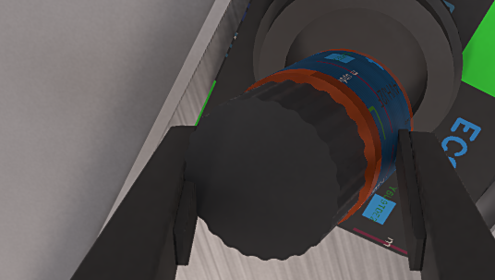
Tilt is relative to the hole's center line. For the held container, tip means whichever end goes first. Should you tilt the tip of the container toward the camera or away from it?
toward

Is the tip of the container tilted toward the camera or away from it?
away

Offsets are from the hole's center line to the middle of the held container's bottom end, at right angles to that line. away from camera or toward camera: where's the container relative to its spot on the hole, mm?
toward camera, 1.0 mm

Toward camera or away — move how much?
1.0 mm away from the camera.

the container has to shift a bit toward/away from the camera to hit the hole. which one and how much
away, 1.0 mm

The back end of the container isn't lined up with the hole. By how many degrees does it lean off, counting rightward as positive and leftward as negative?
-17°
